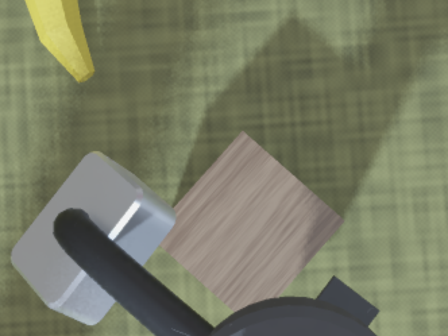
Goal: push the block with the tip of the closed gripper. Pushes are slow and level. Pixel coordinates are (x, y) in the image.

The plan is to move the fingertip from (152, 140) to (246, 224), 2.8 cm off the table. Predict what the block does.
It slides along with almost no turn.
